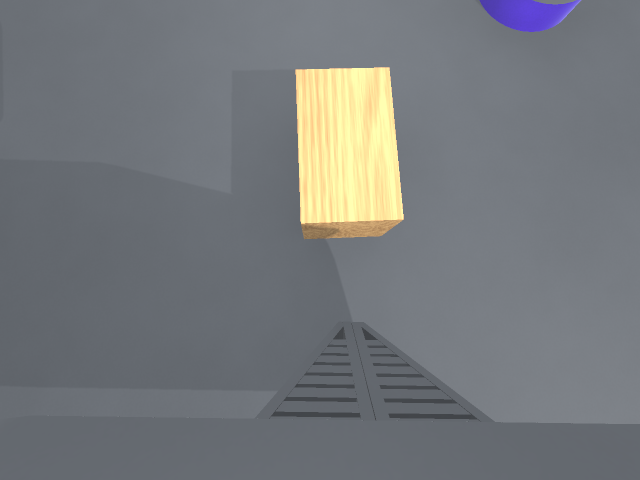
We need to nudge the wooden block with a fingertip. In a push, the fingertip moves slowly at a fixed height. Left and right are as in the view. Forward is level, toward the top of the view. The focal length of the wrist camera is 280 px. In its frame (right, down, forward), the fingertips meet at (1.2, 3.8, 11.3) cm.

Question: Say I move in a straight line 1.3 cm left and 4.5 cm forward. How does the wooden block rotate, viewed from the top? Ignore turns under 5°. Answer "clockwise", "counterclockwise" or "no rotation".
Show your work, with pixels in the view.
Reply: The push goes from (350, 333) to (319, 225).
In the view, it goes mostly up.
The center of mass is at (342, 161). Projected to the push's height, it's at (341, 167).
The push's line passes left of the center of mass.
Pushing up, left of the center of mass, turns it clockwise.
Answer: clockwise

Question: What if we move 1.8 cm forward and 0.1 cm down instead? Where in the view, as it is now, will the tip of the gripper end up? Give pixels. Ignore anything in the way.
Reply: (349, 287)

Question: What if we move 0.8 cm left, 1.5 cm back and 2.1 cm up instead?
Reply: (333, 392)

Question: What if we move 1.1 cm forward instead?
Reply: (350, 304)

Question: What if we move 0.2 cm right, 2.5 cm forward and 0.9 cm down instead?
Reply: (352, 272)

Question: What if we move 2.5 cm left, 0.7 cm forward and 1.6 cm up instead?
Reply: (286, 319)
